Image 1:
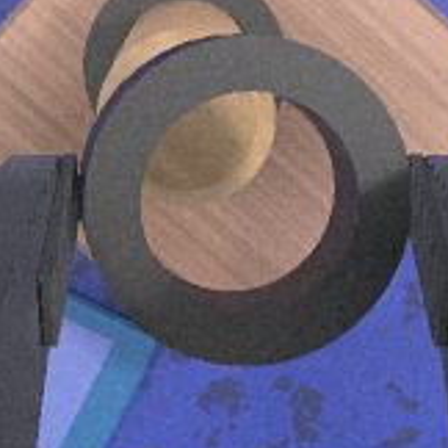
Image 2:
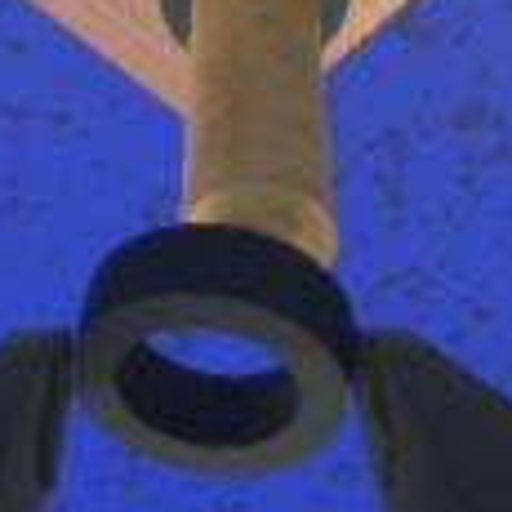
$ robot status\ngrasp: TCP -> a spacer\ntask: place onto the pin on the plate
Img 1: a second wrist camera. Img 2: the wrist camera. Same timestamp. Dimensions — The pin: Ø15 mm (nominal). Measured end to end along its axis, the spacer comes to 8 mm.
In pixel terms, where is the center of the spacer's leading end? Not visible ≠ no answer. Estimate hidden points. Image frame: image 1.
x=233, y=188
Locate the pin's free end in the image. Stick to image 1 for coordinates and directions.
x=186, y=120
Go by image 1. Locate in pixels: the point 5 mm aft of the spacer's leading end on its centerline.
x=243, y=196
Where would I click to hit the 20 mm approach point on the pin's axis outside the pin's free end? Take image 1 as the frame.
x=186, y=158
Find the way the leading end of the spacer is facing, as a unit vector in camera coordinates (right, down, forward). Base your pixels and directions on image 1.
[-0.14, -0.07, 0.99]
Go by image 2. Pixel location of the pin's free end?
x=258, y=255
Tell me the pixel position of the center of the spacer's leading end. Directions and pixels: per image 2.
x=219, y=317
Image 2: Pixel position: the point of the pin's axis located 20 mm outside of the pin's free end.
x=260, y=415
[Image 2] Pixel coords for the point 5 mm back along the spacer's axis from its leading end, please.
x=212, y=362
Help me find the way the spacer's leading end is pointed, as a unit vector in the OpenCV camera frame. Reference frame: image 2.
[0.14, -0.73, 0.67]
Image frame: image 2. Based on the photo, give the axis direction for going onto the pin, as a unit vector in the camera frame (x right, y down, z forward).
[0.03, -0.70, 0.72]
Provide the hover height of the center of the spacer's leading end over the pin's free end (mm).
12 mm
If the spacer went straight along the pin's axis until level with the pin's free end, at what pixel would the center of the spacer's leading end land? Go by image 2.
x=221, y=226
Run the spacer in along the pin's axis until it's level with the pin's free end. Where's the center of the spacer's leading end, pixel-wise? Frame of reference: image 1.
x=228, y=163
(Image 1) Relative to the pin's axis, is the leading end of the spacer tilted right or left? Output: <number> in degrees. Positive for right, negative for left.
-7
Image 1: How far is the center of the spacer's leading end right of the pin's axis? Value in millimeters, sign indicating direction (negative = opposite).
+4
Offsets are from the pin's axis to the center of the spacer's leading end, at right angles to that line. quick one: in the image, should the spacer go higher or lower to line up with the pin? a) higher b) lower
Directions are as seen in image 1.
a
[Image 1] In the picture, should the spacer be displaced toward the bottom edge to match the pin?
No
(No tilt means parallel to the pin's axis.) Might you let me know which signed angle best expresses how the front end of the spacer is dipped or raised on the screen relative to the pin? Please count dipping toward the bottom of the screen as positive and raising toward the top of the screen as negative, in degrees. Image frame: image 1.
+3°
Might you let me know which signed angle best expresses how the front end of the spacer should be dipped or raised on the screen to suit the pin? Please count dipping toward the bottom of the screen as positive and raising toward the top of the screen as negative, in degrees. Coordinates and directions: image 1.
-3°
